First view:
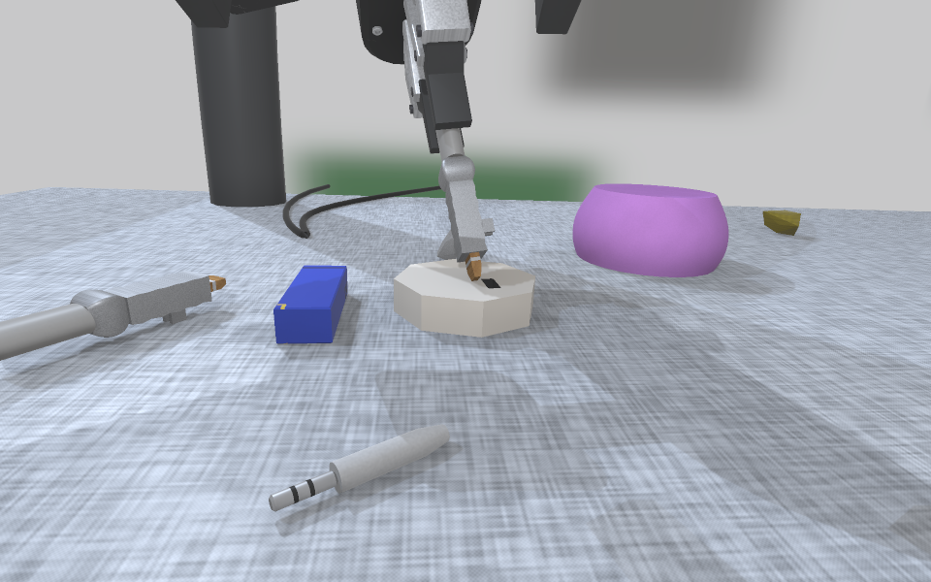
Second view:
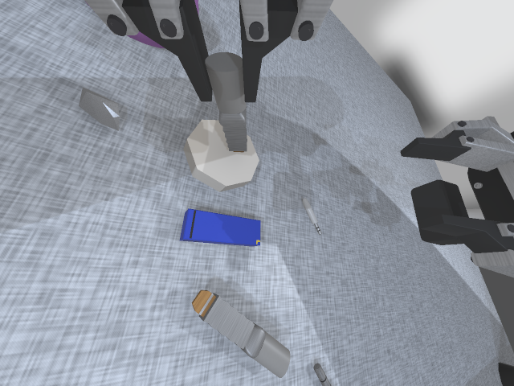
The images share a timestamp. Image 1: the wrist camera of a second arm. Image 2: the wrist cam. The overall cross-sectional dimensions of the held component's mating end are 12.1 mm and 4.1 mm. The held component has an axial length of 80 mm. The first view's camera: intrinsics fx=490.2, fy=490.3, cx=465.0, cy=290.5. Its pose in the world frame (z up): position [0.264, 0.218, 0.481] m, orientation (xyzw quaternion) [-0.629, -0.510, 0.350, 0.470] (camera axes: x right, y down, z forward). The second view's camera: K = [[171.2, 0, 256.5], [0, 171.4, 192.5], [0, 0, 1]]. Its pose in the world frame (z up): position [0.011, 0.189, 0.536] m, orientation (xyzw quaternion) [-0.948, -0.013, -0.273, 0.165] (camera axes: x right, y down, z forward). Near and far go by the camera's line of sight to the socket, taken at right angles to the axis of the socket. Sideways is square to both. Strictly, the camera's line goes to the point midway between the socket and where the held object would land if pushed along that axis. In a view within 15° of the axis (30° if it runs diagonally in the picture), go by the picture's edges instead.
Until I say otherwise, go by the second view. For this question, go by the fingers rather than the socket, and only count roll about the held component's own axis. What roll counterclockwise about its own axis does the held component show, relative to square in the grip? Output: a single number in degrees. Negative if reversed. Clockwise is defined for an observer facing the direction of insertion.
0
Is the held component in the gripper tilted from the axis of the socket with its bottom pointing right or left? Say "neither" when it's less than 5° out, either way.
right
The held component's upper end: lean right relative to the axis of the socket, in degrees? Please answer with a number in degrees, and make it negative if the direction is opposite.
-21
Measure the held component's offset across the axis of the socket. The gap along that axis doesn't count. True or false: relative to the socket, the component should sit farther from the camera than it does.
True
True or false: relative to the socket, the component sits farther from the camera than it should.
False
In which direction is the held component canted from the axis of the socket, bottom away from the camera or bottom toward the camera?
away
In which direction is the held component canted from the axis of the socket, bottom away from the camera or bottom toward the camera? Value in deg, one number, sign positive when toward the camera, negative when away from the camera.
-23
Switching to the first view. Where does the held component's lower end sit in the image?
(476, 278)
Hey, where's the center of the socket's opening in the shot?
(490, 283)
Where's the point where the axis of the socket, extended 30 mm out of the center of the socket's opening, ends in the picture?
(494, 213)
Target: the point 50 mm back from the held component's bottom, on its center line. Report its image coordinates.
(455, 170)
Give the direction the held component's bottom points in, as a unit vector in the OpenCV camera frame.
[0.18, 0.97, -0.17]
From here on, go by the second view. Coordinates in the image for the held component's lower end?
(239, 150)
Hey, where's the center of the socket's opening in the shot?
(237, 145)
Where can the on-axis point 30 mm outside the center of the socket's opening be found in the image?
(254, 124)
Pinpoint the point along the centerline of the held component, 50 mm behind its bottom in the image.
(232, 110)
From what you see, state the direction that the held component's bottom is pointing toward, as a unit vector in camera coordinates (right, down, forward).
[-0.02, 0.23, 0.97]
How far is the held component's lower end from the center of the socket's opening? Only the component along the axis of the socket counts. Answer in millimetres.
2.3 mm
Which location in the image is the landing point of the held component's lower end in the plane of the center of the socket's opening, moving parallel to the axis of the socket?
(237, 152)
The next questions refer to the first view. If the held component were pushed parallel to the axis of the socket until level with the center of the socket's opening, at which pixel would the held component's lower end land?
(475, 283)
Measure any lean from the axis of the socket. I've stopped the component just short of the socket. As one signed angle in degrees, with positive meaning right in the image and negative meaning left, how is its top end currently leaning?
-14°
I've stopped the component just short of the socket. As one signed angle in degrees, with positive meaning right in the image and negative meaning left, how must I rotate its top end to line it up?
14°
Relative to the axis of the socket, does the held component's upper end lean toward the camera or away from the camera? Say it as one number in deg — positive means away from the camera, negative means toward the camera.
28
